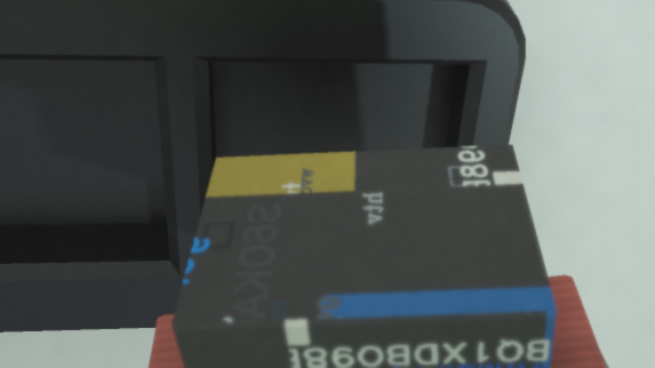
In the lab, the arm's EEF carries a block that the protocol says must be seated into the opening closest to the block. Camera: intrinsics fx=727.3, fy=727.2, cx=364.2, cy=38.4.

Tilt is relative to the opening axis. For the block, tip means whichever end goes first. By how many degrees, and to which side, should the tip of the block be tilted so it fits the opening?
6° to the left

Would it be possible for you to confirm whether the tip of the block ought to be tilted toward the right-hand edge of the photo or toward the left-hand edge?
It ought to be tilted toward the left-hand edge.

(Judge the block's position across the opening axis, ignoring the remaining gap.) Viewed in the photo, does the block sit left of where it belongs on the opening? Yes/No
No

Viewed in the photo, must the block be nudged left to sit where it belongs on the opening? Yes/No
Yes

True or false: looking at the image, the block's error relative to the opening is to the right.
True

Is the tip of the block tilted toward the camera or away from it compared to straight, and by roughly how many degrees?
Toward the camera, 2°

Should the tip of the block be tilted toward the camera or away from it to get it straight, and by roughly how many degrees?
Away from the camera, 2°

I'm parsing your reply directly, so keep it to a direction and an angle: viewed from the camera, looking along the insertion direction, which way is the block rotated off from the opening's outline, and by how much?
counterclockwise 8°

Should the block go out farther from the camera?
Yes

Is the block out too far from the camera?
No
